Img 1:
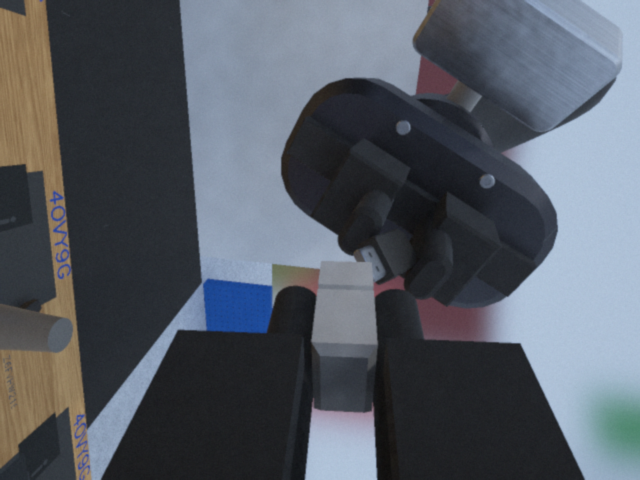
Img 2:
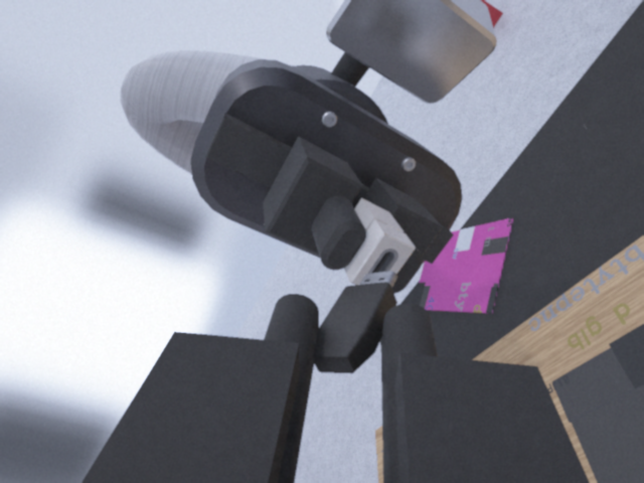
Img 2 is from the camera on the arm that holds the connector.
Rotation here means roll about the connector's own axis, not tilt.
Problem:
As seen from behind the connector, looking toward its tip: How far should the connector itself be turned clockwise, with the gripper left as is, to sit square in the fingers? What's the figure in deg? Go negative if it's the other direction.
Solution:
25

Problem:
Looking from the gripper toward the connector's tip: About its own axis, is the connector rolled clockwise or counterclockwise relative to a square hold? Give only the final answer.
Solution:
Counterclockwise

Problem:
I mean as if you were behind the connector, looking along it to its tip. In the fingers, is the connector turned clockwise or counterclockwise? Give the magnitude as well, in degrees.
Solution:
25° counterclockwise
